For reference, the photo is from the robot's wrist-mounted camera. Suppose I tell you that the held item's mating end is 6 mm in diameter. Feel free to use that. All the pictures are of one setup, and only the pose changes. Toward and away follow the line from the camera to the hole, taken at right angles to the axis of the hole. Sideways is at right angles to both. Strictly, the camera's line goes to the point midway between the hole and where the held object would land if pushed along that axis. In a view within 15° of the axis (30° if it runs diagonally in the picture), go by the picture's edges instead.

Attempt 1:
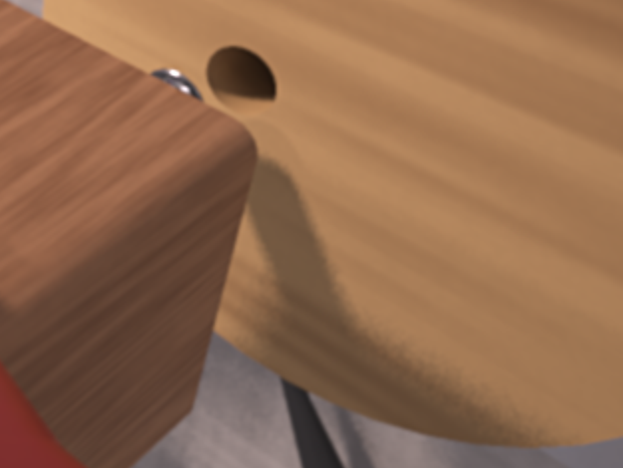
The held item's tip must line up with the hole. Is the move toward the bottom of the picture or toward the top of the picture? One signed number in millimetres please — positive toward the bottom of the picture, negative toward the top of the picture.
+1.3

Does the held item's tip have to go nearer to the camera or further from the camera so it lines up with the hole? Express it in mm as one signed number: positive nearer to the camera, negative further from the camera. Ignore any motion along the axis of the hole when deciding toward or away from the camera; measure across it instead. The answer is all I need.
+1.8
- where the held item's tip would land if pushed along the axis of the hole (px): [217, 75]

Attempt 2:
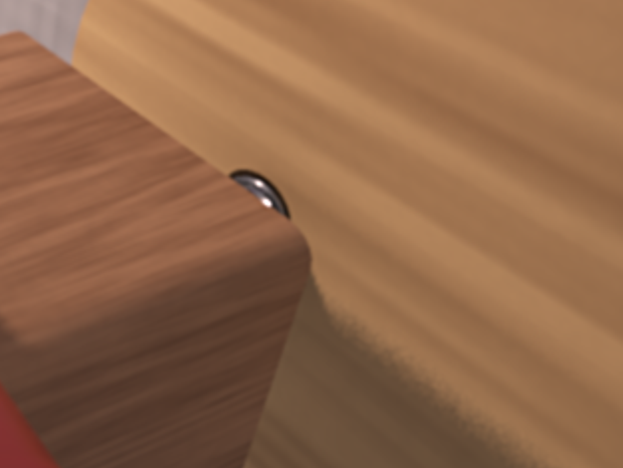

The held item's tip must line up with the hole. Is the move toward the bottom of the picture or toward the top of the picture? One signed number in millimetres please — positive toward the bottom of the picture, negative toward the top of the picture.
-0.2

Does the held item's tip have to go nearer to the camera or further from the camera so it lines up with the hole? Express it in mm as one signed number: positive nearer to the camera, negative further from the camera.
-0.2
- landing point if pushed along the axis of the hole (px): [258, 210]

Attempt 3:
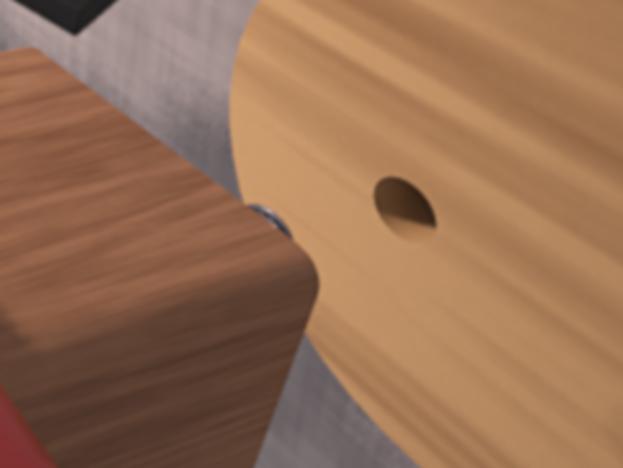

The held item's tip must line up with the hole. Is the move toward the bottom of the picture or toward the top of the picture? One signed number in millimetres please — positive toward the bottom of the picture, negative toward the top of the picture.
+1.8

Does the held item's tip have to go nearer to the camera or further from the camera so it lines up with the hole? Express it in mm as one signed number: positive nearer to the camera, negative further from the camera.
-10.0
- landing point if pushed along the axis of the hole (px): [470, 162]

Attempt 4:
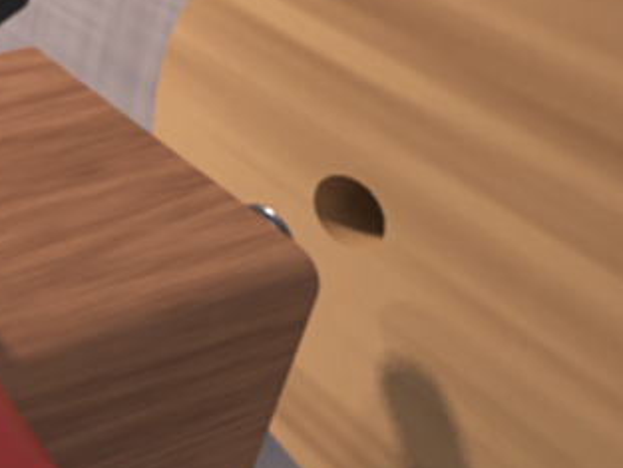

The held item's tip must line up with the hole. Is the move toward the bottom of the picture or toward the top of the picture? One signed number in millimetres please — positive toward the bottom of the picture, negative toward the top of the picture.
0.0

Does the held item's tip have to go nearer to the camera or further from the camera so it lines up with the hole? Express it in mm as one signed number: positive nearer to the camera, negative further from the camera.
0.0
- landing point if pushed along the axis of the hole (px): [348, 212]

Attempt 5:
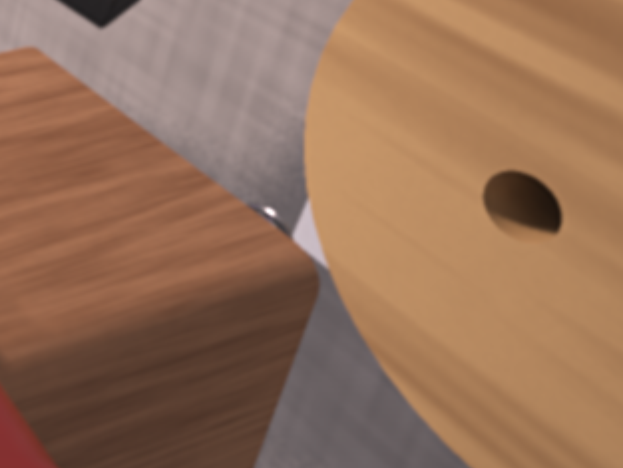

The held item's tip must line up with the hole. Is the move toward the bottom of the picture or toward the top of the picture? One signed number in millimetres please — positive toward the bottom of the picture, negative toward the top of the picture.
+3.1

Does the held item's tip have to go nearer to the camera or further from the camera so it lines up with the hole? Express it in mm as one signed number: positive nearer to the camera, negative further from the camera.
+2.6
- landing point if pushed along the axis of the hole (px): [476, 182]

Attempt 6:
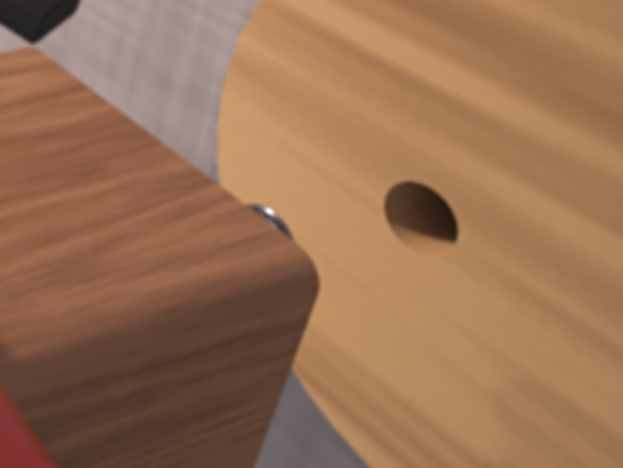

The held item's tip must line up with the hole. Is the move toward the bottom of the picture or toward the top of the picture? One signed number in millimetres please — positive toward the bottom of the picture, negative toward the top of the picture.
+2.2
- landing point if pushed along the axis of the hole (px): [409, 193]

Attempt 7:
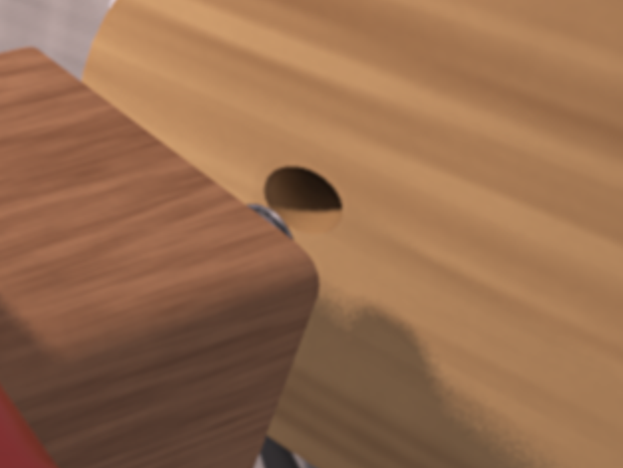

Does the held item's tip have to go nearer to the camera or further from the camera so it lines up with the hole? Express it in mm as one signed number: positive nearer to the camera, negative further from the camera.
-1.8
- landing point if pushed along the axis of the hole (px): [306, 183]

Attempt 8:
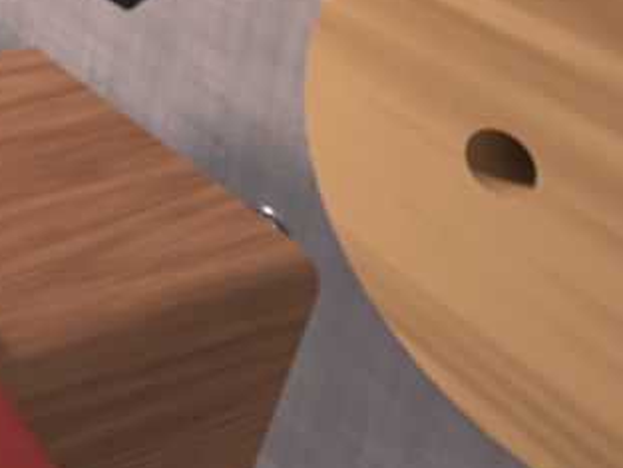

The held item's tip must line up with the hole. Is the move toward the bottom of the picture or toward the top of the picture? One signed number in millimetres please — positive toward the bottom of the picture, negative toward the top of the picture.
-1.1

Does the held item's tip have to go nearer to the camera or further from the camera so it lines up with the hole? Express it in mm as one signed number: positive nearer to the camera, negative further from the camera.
-1.0
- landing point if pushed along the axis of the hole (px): [515, 172]
